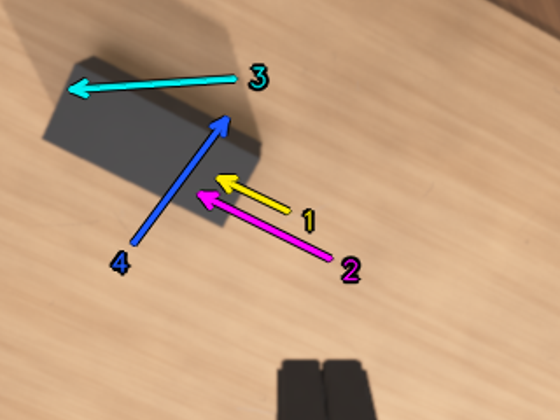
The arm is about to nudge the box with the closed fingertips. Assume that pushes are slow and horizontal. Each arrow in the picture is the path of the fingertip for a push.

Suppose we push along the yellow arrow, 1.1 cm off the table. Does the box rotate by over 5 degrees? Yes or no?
No
